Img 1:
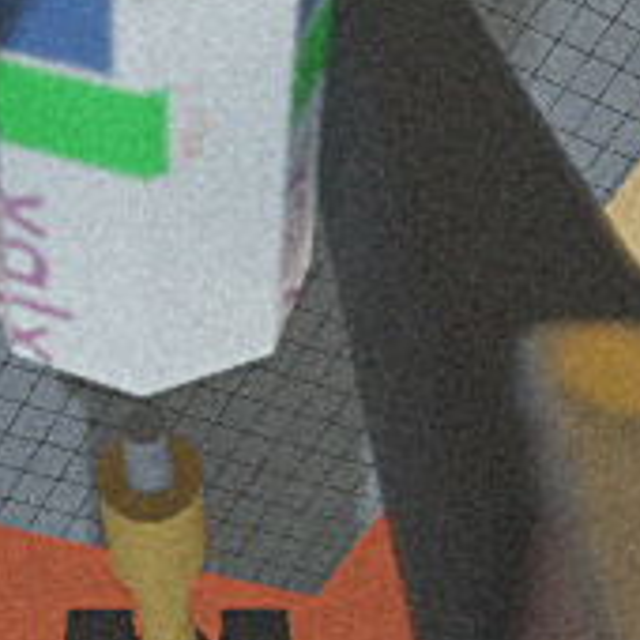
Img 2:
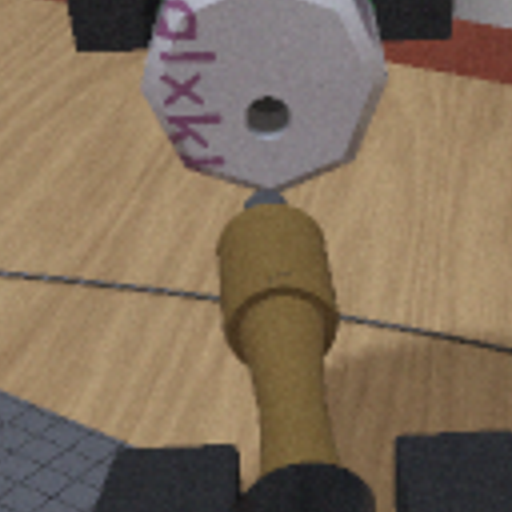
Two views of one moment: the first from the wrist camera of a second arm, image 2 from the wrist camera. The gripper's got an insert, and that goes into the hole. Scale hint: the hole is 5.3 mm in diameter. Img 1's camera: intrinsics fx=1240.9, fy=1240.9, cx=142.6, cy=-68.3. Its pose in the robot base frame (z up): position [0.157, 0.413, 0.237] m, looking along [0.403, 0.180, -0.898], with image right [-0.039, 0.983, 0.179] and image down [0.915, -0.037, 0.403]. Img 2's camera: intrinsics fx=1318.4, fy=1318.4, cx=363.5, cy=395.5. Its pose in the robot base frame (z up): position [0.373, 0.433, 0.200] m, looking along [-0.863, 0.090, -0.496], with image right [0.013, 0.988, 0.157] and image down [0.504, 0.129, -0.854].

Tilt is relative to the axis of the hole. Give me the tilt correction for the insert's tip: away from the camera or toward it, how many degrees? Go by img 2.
Away from the camera, 4°

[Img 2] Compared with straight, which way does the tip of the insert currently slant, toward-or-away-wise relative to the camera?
Toward the camera

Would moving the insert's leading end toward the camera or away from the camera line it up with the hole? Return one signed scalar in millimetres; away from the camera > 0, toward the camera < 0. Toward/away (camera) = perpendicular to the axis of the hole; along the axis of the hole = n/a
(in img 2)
0

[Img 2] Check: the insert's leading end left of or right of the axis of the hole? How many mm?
0 mm

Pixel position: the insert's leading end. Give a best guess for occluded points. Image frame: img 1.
[144, 425]

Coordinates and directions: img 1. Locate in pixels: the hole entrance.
[144, 249]

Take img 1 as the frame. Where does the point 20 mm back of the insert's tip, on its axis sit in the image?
[157, 544]

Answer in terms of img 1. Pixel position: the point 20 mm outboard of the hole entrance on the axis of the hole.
[144, 407]

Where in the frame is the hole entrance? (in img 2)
[267, 118]

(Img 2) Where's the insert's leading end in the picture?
[266, 209]

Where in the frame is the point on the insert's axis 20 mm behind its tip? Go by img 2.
[281, 325]

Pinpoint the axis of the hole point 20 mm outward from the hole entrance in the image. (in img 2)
[266, 197]

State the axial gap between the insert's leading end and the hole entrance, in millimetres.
23

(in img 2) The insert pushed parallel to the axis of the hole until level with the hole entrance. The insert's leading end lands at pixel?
[267, 119]

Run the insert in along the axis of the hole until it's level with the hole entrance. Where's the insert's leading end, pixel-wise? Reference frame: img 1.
[144, 248]

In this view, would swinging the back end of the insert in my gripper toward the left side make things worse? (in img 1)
No

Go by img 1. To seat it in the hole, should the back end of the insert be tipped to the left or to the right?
left
